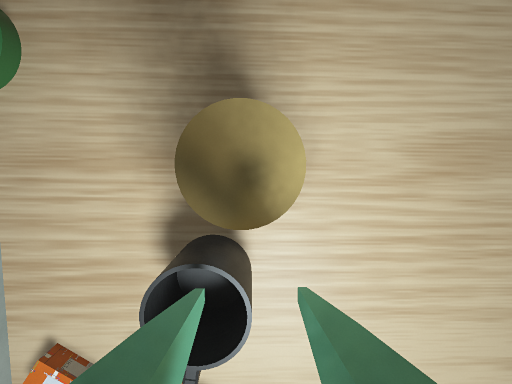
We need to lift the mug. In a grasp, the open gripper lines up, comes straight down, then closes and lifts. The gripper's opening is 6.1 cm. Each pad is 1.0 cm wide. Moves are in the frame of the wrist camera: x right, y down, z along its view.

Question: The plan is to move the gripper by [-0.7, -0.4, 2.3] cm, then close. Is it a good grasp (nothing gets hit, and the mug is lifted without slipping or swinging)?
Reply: Yes.

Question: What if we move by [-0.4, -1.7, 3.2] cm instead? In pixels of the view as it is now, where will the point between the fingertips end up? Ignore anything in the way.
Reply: [247, 254]

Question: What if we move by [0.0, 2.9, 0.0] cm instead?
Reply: [251, 338]

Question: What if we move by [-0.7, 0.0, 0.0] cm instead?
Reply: [240, 294]

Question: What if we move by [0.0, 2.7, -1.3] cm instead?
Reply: [250, 348]
